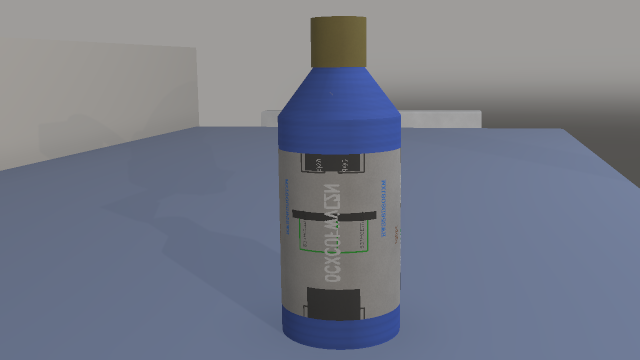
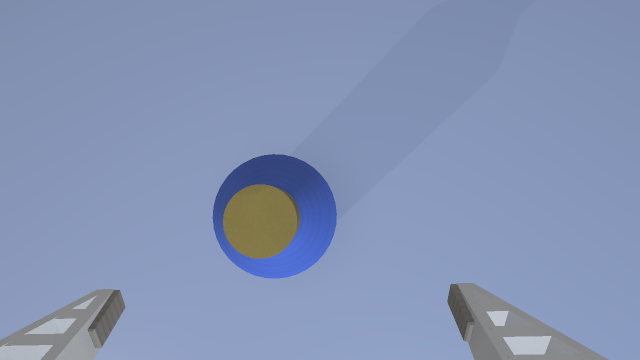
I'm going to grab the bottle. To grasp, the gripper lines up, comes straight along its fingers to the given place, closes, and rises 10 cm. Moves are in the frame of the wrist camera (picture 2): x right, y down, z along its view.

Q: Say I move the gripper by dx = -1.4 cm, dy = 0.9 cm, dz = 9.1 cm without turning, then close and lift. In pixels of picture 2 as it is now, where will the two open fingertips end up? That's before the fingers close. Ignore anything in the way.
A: (185, 262) and (366, 259)

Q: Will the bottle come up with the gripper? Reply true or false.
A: false

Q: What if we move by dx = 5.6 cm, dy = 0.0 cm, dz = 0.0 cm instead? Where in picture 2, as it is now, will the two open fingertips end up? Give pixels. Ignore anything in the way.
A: (309, 297) and (633, 292)

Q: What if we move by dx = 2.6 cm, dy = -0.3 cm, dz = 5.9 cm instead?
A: (246, 252) and (460, 248)

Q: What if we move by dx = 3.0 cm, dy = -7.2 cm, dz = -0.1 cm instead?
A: (224, 58) and (550, 53)

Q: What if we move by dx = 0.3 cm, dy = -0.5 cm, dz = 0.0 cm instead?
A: (135, 281) and (459, 275)

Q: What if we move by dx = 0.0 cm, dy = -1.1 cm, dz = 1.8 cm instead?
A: (150, 250) and (430, 245)

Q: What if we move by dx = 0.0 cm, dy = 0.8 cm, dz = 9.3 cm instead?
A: (212, 259) and (390, 256)
